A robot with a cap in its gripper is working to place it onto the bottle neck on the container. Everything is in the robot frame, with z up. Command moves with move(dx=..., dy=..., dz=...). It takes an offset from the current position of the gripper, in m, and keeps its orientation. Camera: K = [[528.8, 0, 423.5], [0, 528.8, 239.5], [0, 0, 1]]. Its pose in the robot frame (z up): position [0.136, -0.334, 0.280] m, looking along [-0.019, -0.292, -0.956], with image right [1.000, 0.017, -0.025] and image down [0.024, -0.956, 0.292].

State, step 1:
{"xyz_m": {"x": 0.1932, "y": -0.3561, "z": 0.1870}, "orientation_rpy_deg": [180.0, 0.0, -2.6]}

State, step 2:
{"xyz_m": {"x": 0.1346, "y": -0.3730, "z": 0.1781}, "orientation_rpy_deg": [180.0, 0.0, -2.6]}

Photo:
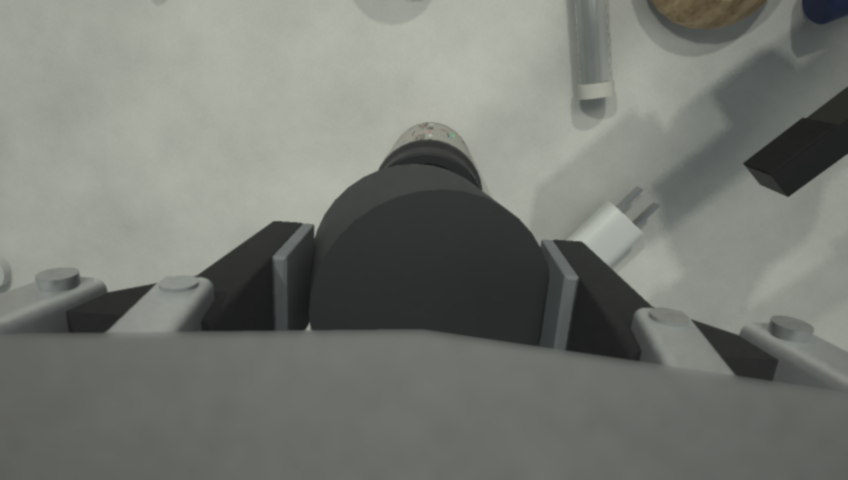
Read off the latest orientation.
[180.0, 0.0, -2.6]

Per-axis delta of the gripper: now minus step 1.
{"x": -0.0586, "y": -0.0169, "z": -0.0089}

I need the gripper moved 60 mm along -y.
move(dx=0.0000, dy=-0.0600, dz=0.0000)
